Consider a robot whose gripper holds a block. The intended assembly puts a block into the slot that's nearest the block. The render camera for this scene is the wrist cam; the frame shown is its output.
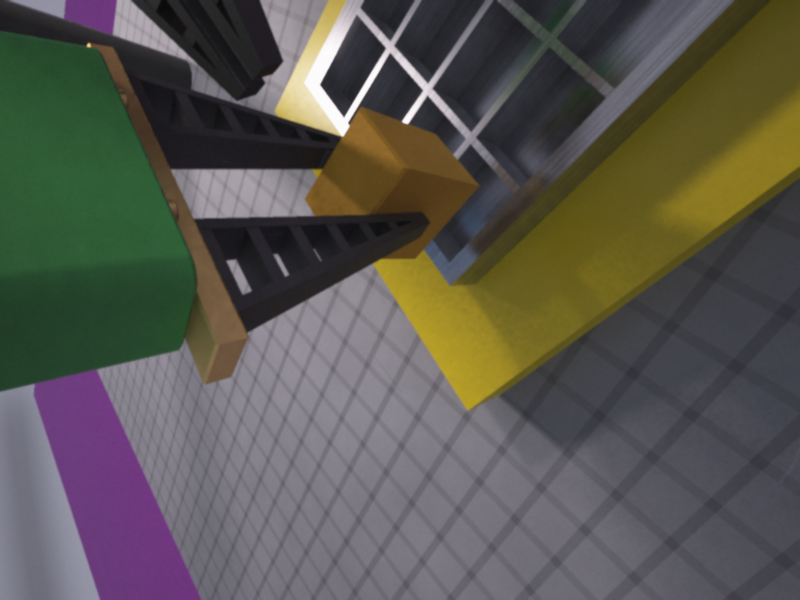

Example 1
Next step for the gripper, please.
It's lined up and straight, so guide it straight in.
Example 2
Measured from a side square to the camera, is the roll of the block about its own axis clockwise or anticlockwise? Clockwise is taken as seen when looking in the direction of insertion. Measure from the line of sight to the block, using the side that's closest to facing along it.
Clockwise
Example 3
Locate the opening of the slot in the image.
(459,204)
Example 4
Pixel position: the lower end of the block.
(426,198)
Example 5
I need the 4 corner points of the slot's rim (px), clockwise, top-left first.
(470,143), (514,194), (449,262), (413,213)
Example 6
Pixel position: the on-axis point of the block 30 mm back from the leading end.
(370,188)
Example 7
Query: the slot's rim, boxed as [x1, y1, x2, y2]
[413, 143, 514, 262]
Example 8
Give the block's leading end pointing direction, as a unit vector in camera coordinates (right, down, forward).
[0.65, -0.06, 0.75]
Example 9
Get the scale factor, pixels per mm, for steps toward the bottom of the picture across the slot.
2.5
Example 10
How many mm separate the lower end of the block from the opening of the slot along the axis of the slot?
23 mm
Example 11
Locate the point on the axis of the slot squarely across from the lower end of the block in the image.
(426,198)
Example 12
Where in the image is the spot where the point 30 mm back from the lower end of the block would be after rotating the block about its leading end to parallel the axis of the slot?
(370,188)
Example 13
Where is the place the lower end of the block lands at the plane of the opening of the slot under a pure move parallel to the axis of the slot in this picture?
(459,204)
